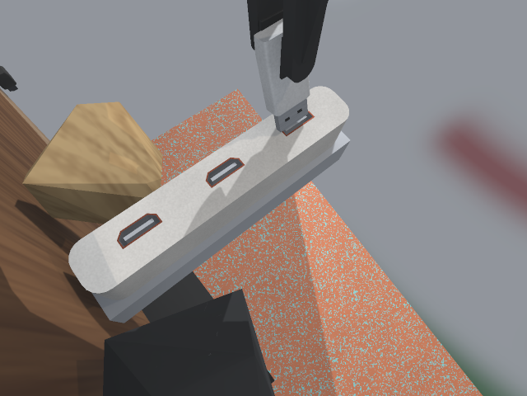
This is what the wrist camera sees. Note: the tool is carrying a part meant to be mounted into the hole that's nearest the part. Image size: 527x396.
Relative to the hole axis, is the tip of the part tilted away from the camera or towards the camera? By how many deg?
10° towards
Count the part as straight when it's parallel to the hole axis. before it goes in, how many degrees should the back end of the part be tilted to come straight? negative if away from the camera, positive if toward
+10°
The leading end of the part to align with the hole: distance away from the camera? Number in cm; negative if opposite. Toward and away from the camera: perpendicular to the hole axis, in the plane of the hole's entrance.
0.11
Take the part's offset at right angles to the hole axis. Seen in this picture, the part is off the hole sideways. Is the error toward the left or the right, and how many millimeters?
Toward the left, 2.0 mm
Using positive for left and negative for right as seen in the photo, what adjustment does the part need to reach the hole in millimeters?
-2.0 mm
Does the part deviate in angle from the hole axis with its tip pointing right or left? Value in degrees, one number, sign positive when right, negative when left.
18
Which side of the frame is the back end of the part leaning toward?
Left
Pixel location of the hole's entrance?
x=295, y=121
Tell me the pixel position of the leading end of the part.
x=290, y=120
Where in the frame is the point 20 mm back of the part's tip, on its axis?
x=284, y=77
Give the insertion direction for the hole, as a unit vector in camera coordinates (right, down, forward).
[-0.09, 0.37, 0.92]
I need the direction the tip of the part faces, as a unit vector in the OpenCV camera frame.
[0.17, 0.58, 0.80]
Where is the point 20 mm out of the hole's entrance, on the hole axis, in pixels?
x=306, y=88
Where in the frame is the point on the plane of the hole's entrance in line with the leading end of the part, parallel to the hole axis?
x=290, y=122
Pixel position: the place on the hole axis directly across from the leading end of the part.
x=296, y=120
